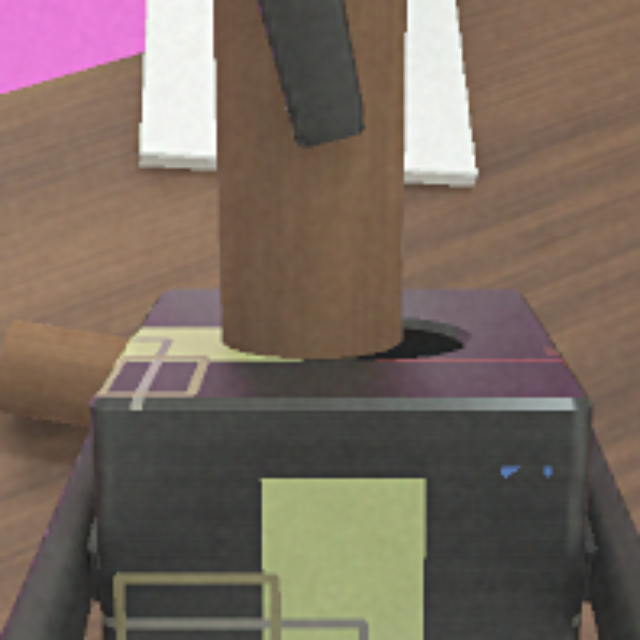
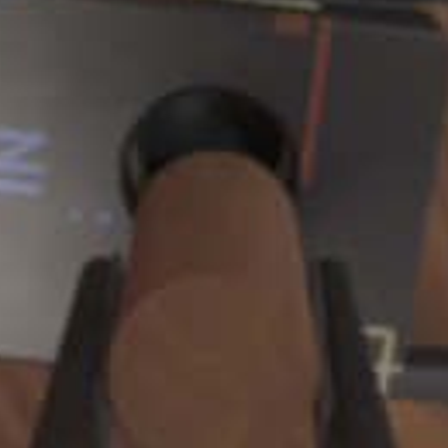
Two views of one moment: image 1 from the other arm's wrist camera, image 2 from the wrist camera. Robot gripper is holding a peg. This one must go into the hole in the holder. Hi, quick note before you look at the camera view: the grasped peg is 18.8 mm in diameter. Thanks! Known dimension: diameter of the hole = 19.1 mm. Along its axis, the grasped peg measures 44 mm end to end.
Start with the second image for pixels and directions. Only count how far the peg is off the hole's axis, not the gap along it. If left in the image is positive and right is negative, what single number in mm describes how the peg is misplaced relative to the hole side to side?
-1 mm
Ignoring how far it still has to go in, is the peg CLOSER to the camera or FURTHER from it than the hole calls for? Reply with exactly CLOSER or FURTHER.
FURTHER
